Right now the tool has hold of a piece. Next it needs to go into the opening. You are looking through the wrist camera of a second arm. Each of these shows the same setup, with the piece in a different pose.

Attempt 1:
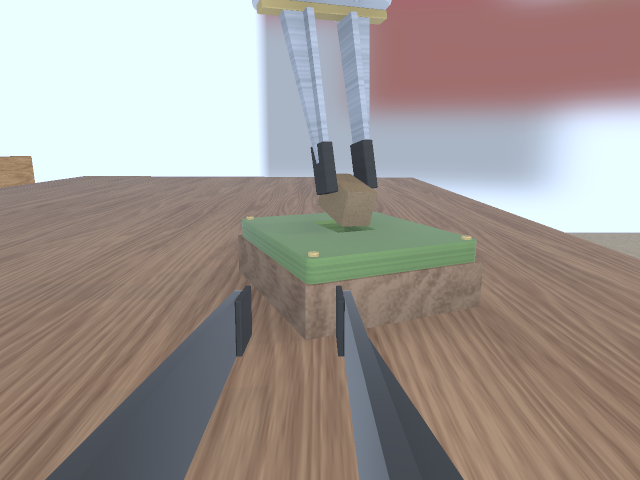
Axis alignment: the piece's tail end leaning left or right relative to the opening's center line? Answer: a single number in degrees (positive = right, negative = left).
11
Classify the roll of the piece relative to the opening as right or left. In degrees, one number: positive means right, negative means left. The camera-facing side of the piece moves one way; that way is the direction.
2
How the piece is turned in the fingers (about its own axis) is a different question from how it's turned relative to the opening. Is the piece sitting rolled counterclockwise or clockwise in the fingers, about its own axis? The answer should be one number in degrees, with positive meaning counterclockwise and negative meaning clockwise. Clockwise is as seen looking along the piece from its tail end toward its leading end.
-1

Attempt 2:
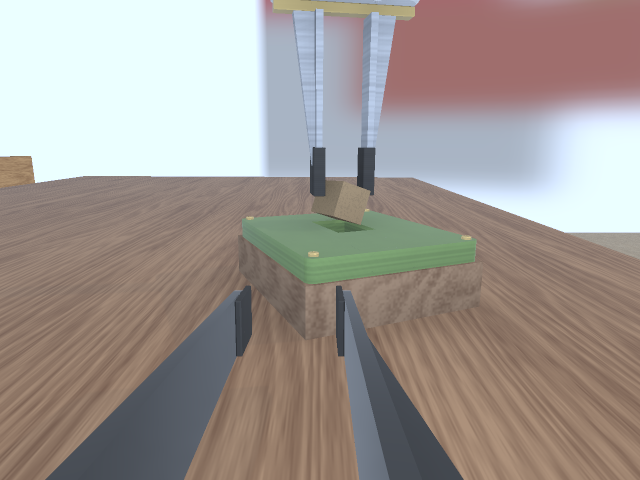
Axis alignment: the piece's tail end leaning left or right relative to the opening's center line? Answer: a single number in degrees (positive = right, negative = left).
16
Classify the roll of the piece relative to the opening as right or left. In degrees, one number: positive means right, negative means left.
0
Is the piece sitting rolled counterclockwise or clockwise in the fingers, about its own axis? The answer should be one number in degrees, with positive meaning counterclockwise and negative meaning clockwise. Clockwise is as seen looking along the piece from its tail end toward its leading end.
16

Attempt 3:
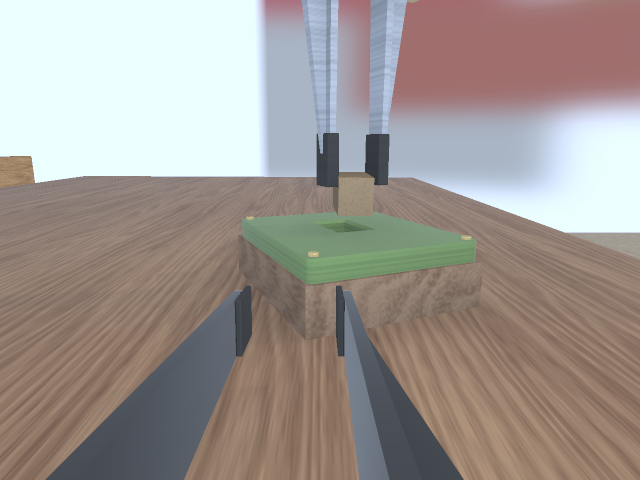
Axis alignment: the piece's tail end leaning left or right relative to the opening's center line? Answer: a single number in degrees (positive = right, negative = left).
1
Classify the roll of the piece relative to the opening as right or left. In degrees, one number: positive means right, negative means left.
-21
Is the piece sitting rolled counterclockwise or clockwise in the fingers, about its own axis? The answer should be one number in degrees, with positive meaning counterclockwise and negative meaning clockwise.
-21

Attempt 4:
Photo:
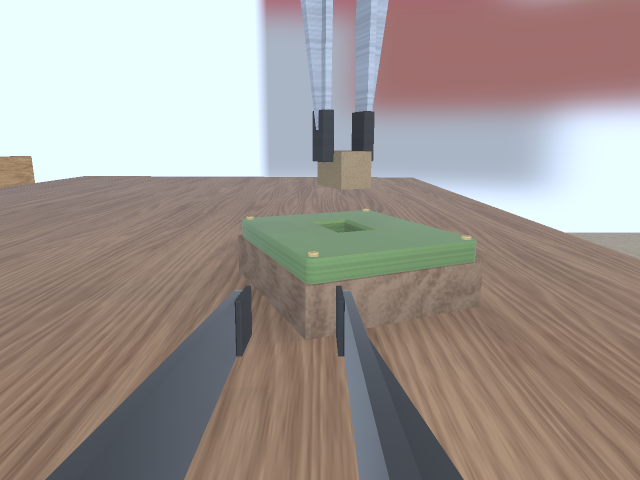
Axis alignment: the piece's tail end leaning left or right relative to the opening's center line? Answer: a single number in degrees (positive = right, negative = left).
0
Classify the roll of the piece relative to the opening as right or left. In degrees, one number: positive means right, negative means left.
0
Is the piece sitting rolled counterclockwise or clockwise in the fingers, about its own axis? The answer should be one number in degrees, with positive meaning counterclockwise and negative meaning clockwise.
0

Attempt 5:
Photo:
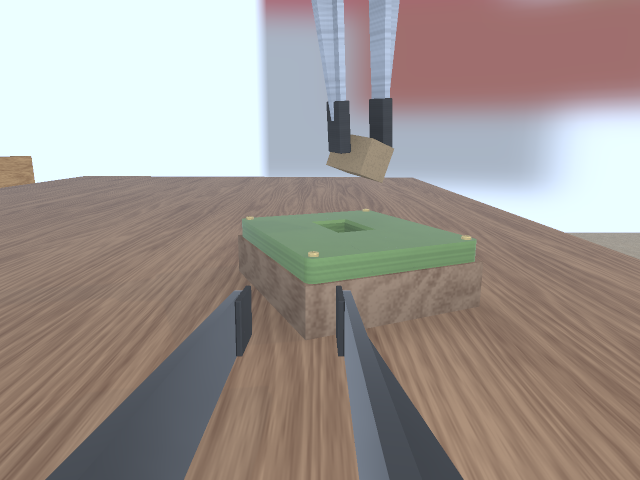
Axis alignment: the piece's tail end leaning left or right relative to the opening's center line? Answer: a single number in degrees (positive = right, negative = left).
18
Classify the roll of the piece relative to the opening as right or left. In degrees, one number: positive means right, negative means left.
12
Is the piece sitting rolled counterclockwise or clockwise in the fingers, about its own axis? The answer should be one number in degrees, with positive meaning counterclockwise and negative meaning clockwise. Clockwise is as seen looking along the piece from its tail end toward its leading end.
10

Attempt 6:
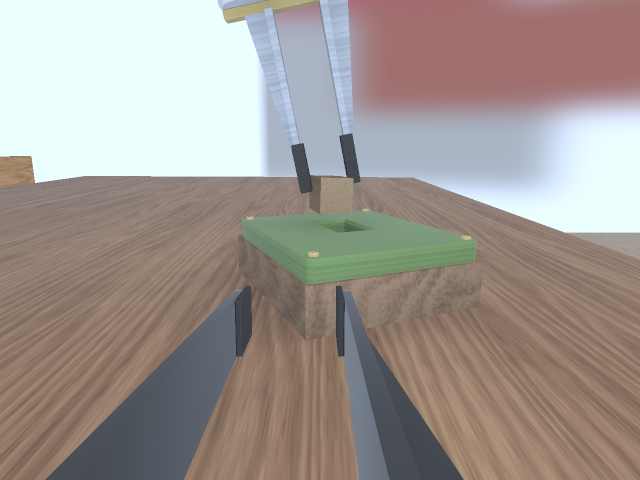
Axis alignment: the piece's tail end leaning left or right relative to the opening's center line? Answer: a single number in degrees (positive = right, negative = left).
1
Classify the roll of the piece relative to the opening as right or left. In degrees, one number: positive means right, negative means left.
-12
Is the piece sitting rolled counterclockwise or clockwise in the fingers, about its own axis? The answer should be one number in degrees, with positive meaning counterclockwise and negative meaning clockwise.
13

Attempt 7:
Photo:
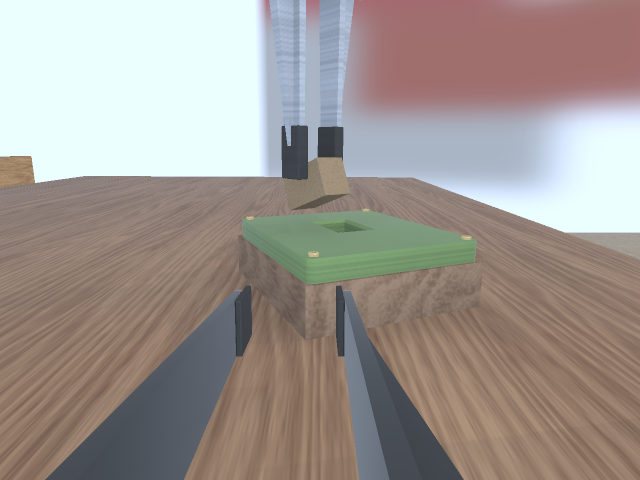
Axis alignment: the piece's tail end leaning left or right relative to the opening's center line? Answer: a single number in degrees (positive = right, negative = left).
-14
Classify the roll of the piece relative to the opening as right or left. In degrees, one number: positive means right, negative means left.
18
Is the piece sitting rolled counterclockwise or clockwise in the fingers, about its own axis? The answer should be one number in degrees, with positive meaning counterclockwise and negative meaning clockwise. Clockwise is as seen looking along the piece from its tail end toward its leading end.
2

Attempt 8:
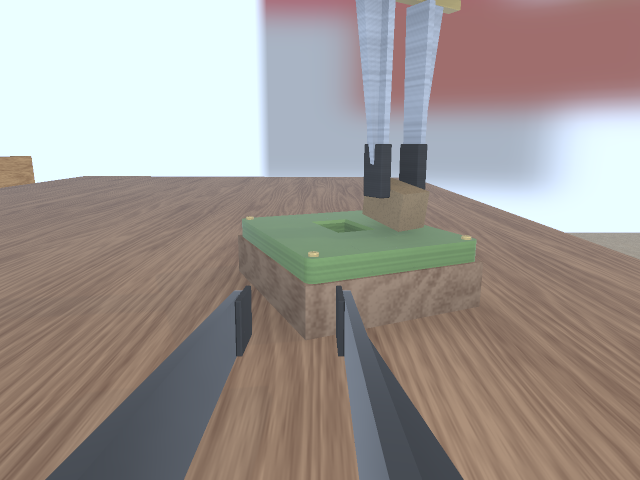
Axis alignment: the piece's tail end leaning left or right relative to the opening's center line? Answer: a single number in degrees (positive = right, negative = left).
5
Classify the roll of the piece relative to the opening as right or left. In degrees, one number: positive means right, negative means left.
8
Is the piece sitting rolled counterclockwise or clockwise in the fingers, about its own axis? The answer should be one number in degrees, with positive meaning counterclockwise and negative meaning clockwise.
0
